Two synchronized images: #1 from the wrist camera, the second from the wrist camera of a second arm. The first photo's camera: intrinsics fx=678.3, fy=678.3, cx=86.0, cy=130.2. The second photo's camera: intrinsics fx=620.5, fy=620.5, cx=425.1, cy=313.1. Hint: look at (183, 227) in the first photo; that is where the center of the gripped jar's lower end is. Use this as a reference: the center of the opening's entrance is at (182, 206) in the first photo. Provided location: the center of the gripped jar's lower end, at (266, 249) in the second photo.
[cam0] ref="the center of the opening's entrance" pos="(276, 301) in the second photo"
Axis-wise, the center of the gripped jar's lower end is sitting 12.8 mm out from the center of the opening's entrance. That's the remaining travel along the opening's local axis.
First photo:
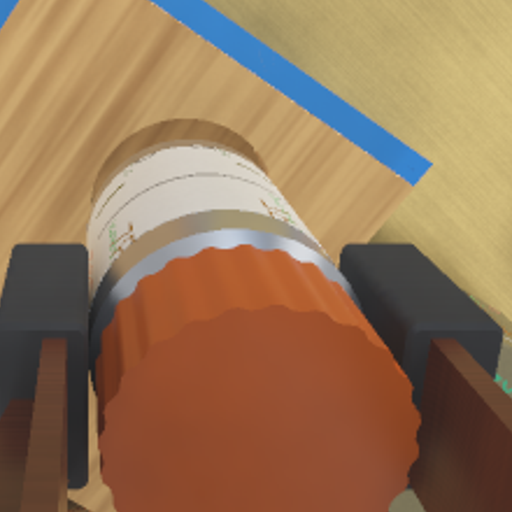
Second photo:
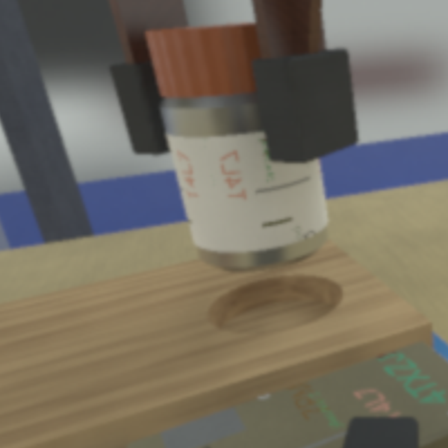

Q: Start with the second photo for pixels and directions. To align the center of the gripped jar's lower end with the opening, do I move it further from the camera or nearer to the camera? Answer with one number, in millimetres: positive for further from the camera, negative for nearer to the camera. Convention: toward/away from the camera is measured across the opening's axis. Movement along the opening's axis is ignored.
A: -2
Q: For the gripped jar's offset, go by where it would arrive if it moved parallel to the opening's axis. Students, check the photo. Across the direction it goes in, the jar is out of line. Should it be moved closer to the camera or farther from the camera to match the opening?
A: Closer
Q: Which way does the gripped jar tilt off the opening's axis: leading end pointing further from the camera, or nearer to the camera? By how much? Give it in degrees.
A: 0°
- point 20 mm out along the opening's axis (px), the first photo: (200, 256)
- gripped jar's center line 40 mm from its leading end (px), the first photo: (236, 384)
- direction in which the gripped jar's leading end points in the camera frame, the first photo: [0.00, -0.27, 0.96]
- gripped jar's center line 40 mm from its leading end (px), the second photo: (231, 73)
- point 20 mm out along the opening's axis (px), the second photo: (261, 224)
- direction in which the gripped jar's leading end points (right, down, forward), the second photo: [0.07, 0.89, 0.45]
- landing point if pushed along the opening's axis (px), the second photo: (275, 297)
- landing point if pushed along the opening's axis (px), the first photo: (173, 198)
